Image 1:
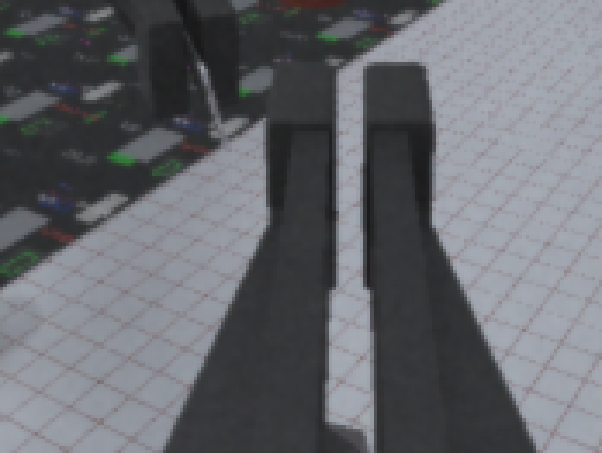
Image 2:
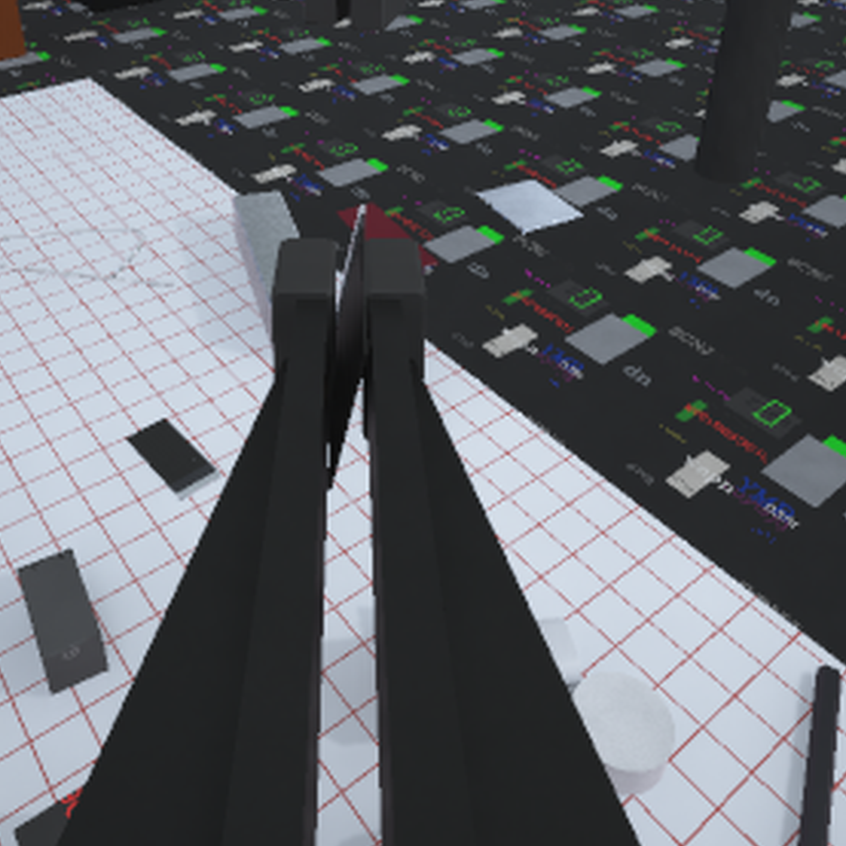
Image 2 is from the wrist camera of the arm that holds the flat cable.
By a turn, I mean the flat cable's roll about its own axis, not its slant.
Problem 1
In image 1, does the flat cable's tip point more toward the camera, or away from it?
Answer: Toward
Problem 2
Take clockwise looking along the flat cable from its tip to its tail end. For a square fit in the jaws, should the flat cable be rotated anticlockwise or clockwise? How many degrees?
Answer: 12 degrees clockwise
